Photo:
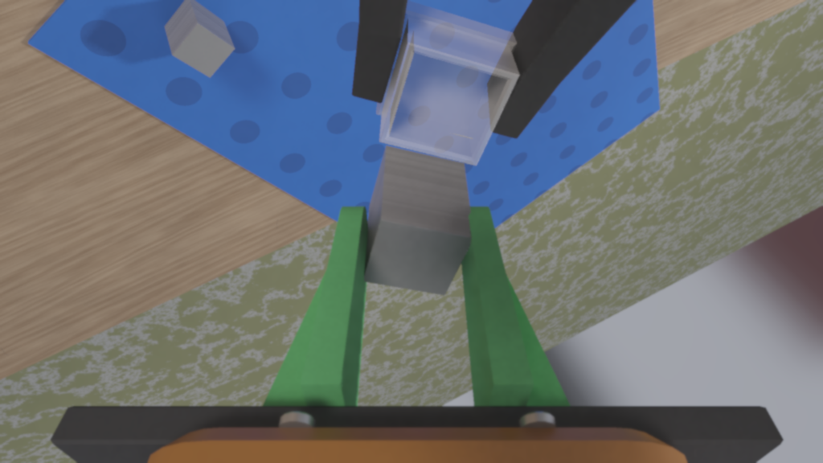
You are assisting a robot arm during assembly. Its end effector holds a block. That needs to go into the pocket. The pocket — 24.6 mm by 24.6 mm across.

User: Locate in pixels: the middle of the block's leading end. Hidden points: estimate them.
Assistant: [414, 184]
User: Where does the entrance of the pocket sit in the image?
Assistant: [445, 110]
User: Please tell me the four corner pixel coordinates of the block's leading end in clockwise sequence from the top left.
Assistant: [386, 145], [464, 162], [440, 219], [369, 205]
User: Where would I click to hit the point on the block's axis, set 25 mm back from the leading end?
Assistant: [415, 257]
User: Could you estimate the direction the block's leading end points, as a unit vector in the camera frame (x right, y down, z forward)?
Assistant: [0.00, -0.70, 0.72]
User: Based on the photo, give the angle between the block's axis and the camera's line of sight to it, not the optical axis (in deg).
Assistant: 38 degrees
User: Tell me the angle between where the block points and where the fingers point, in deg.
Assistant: 0 degrees
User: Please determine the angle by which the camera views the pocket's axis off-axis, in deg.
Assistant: 30 degrees
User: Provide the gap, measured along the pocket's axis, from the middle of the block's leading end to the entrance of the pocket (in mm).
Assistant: 17.3 mm
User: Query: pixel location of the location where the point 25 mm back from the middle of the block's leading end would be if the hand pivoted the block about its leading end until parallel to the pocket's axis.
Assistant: [415, 257]
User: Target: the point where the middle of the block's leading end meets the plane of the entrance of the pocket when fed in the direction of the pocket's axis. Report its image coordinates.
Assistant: [414, 146]
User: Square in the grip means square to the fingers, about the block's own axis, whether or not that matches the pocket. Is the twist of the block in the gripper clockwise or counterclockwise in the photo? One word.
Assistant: clockwise
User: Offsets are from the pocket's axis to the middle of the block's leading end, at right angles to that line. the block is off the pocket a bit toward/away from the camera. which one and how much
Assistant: away, 10.4 mm
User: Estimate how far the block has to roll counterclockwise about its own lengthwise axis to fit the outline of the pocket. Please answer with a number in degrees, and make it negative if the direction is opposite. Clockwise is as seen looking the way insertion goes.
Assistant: -1
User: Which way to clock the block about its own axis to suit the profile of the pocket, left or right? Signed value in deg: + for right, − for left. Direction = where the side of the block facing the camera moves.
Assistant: +1
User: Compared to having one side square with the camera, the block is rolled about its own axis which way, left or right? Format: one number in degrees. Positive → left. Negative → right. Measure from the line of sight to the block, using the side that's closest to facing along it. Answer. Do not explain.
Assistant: -16
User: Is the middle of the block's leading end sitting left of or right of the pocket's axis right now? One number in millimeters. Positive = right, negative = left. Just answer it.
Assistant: -8.9
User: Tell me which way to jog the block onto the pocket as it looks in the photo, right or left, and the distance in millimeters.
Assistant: Right, 8.9 millimeters
